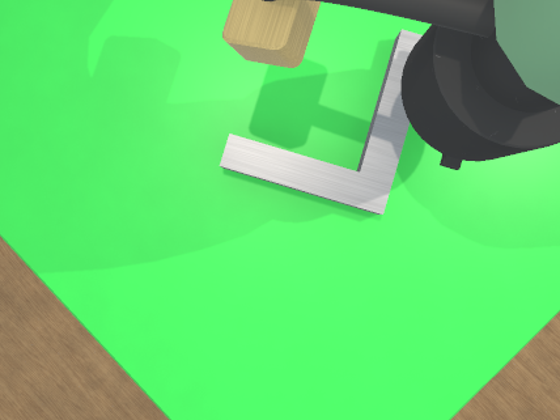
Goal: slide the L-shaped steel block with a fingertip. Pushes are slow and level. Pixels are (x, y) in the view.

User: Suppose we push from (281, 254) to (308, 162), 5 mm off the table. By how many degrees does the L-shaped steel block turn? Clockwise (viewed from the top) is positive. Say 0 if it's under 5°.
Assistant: 8
